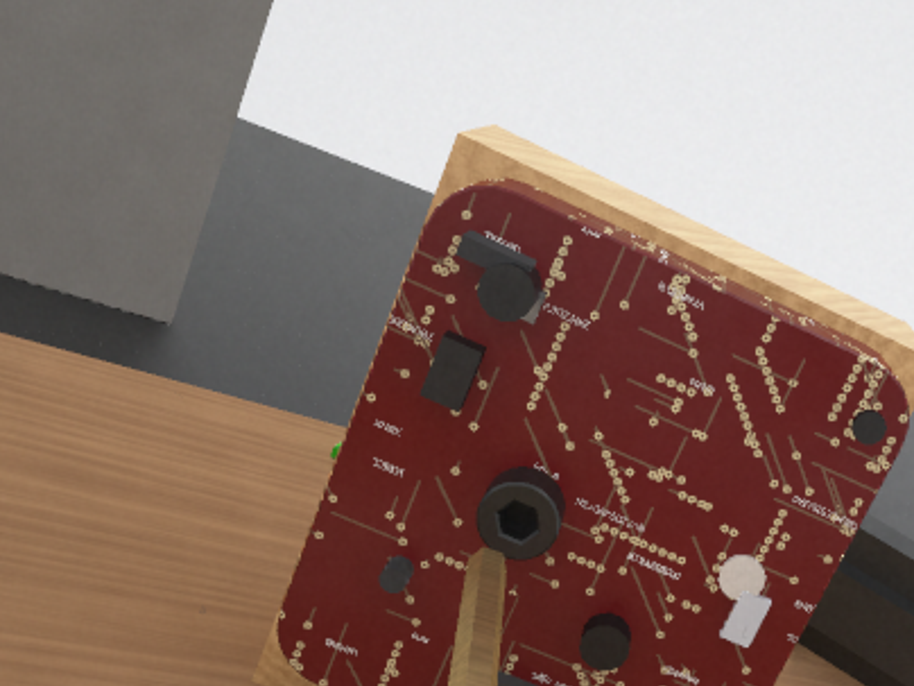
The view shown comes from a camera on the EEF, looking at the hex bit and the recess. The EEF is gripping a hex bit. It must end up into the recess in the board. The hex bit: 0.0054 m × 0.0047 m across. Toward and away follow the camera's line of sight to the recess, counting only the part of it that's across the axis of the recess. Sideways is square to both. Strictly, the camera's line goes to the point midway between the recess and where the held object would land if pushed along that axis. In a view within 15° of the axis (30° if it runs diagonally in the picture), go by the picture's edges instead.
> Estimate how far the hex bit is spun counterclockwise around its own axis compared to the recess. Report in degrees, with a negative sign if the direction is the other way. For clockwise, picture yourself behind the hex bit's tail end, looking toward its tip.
2

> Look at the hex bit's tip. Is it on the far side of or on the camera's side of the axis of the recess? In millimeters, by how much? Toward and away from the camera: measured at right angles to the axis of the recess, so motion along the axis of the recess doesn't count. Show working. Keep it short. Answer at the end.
Tip at (487, 563), recess at (517, 522)
Gap along the axis ≈ 8.5 mm
Pushed straight in, it lands at (497, 541)
Its miss has a component of 25.7 px away from the camera
Scale that way ≈ 6.48 px/mm
Offset = 25.7 / 6.48 = 4.0 mm
Answer: 4.0 mm to the far side

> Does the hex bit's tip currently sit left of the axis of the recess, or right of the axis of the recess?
Left
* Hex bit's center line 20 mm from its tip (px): (479, 626)
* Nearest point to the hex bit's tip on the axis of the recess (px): (508, 543)
